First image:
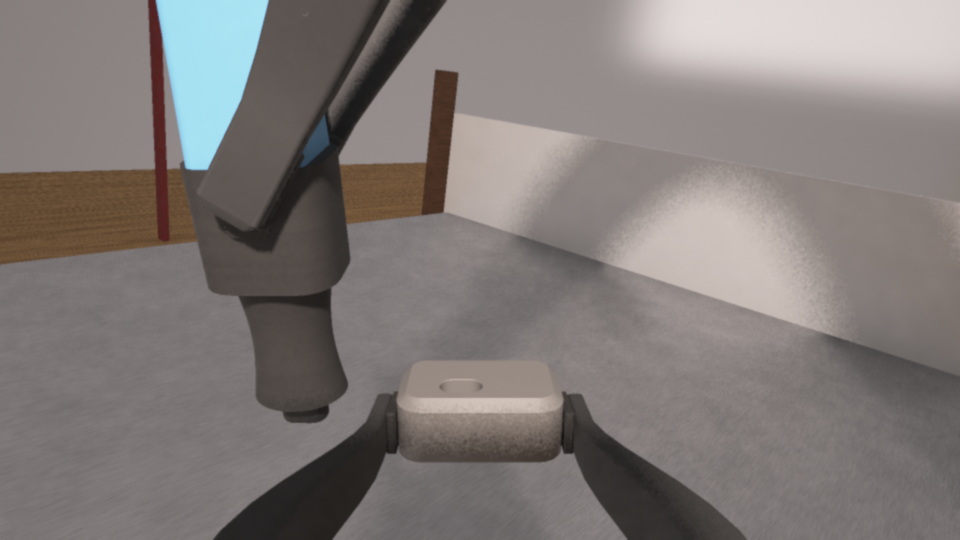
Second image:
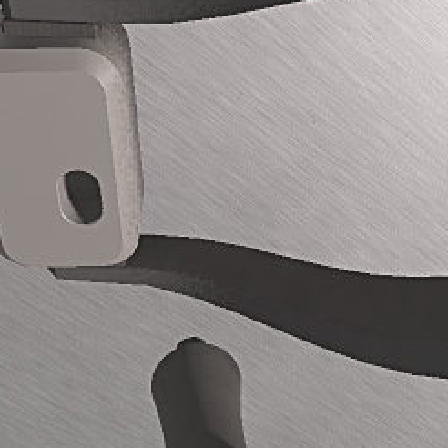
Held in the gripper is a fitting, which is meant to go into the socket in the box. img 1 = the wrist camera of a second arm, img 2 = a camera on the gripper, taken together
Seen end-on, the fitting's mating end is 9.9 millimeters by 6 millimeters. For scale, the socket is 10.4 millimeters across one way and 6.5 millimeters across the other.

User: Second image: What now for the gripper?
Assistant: Tilt the fitting's tail end 7° to the left, pivoting on its tip. Move the fitting 21.3 mm to the left and 30.0 mm nearer to the camera. Then slide it straight in.

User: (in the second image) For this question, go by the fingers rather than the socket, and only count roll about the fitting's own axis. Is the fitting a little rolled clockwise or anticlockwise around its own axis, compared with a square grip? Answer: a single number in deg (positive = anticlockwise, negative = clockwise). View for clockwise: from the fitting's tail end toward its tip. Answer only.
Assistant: 0

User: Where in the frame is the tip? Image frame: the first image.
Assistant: (306, 414)

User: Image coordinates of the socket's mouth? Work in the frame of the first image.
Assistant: (461, 385)

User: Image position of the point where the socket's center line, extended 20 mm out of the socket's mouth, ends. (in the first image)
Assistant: (460, 309)

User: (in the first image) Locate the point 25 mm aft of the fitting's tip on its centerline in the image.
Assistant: (289, 314)

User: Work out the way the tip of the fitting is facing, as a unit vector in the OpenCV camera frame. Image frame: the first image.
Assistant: [0.01, 0.90, 0.43]

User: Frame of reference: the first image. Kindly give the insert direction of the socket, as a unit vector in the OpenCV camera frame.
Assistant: [0.00, 0.95, 0.30]

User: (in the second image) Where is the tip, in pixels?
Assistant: (192, 356)

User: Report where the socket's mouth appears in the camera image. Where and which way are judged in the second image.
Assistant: (80, 198)

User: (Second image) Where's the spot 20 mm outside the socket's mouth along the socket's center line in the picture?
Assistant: (65, 278)

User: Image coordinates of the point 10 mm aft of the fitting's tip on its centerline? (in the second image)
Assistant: (198, 397)

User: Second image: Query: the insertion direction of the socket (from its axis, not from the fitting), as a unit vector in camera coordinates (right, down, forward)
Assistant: [0.00, -0.65, 0.76]

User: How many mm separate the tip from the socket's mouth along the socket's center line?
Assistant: 1.8 mm

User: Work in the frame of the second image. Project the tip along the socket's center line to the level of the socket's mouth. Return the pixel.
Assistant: (192, 349)

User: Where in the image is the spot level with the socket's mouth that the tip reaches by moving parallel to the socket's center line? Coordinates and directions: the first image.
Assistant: (307, 421)
